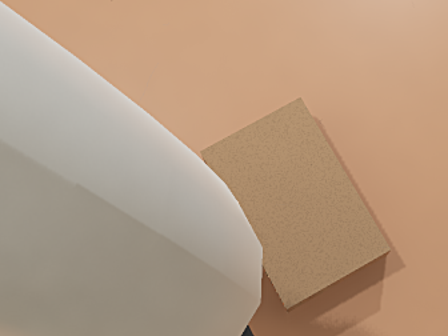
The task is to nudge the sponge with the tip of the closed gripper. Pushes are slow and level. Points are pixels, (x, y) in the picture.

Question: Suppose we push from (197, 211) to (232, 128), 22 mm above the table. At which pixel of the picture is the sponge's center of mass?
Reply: (294, 204)

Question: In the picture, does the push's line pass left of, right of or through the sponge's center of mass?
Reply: Left of it

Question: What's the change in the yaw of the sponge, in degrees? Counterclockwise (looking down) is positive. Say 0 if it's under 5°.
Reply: -22
